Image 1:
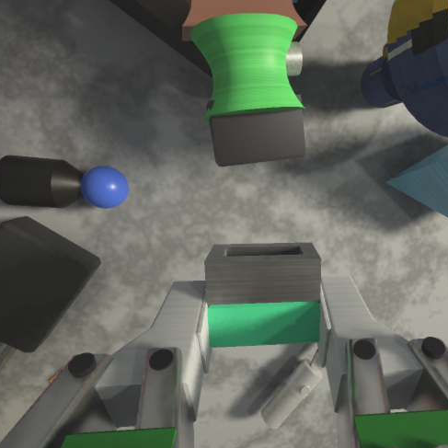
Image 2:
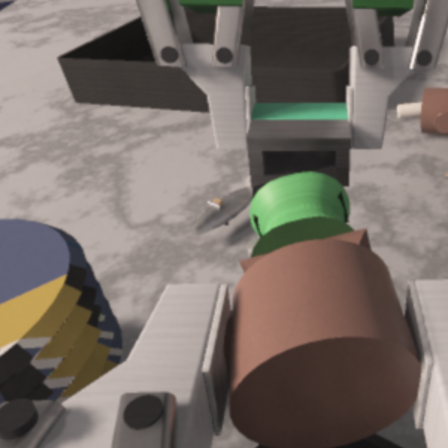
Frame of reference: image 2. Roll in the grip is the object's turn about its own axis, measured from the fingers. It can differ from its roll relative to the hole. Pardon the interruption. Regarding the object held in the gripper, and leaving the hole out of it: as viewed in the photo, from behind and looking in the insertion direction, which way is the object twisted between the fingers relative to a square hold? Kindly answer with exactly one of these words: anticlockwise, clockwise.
anticlockwise

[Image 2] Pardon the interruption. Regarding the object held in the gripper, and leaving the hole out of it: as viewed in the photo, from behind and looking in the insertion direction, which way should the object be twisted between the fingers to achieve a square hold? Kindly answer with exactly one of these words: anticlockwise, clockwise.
clockwise

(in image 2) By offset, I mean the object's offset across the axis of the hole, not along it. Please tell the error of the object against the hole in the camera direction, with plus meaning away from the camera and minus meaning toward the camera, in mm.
-7 mm

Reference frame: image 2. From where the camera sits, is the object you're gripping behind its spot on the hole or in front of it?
In front

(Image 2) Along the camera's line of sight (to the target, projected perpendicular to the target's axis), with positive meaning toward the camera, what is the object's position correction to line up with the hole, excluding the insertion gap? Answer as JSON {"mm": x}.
{"mm": -7}

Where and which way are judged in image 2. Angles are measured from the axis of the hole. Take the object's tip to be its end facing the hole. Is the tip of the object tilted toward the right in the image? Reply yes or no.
no

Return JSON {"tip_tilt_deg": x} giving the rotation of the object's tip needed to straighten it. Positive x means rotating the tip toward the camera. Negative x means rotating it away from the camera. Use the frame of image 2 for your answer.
{"tip_tilt_deg": 2}

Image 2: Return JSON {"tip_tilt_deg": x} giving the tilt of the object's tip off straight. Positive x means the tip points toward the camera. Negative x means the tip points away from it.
{"tip_tilt_deg": -2}

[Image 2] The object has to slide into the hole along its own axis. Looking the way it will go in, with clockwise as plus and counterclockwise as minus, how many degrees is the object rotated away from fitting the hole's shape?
-13°

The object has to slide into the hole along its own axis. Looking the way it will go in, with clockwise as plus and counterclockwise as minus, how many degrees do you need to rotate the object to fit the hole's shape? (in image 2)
+13°

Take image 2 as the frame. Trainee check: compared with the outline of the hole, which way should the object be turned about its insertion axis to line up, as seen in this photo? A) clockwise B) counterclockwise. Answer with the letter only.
A
